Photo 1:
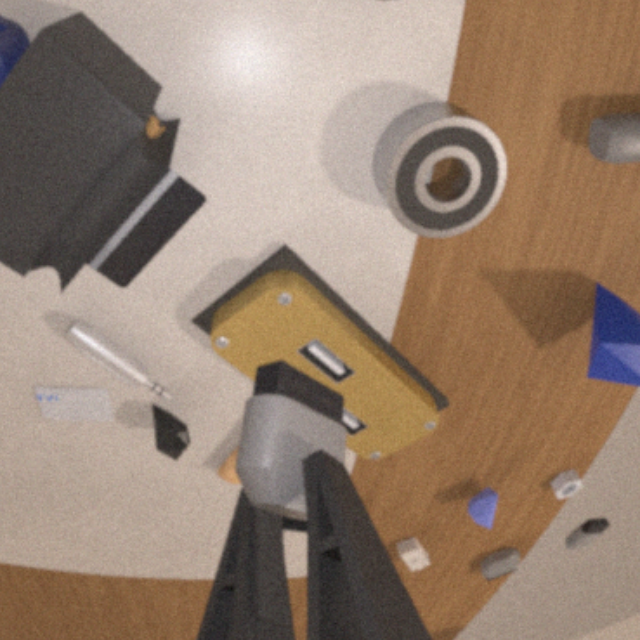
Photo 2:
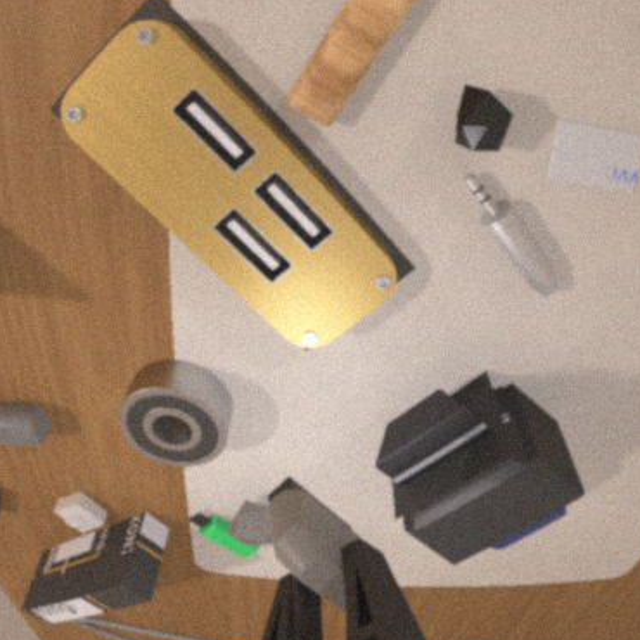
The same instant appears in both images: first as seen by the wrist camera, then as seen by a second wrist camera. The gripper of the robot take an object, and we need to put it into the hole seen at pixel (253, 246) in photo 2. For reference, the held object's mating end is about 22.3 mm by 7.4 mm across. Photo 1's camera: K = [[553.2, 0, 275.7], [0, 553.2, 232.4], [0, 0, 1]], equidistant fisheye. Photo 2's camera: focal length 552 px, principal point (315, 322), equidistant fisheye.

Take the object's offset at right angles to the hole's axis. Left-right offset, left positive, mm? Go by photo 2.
-16.4 mm
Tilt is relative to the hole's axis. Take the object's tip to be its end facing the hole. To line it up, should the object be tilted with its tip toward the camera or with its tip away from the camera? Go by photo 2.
Tilt it 20° with its tip toward the camera.
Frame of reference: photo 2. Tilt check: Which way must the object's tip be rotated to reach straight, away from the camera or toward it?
The tip must be rotated 20° toward the camera.
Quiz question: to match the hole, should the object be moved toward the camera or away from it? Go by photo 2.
Toward it
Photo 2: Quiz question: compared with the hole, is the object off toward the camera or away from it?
Away from it
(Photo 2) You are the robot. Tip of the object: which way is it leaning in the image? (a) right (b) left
b
